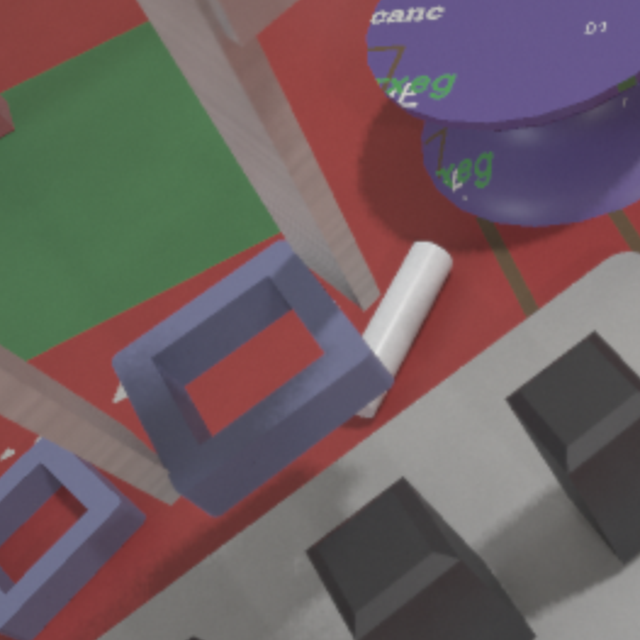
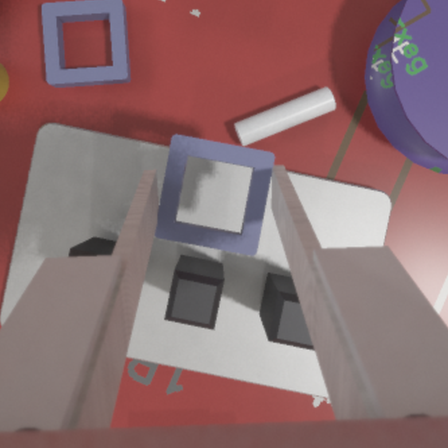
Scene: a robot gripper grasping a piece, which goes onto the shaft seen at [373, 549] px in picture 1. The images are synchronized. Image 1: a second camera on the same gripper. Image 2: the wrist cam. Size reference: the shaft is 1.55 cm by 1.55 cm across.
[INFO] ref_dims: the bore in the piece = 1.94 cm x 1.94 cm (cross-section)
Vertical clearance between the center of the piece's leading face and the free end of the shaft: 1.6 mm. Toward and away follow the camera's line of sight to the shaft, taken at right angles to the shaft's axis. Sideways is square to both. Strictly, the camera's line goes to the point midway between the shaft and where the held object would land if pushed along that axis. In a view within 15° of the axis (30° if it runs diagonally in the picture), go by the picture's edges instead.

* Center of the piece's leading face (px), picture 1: (266, 385)
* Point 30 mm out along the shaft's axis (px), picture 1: (238, 433)
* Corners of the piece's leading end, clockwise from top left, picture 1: (143, 387), (309, 269), (398, 383), (214, 522)
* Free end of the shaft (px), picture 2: (194, 301)
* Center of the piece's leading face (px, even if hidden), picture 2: (214, 194)
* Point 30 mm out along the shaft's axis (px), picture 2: (189, 331)
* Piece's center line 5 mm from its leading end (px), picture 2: (214, 194)
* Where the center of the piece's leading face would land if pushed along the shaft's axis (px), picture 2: (214, 194)
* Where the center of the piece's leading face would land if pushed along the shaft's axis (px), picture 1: (272, 391)
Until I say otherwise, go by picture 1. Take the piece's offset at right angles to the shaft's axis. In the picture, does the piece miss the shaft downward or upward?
It misses upward in the picture.
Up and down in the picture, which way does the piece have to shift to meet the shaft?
Down
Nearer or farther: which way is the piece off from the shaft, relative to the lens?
Farther
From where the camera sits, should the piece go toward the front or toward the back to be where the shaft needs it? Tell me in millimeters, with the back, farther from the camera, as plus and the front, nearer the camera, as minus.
-32.1 mm
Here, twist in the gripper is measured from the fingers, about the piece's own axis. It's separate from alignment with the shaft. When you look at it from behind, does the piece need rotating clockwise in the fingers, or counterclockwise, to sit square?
counterclockwise
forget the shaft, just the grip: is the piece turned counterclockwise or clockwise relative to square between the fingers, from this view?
clockwise
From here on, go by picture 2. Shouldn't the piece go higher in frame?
No
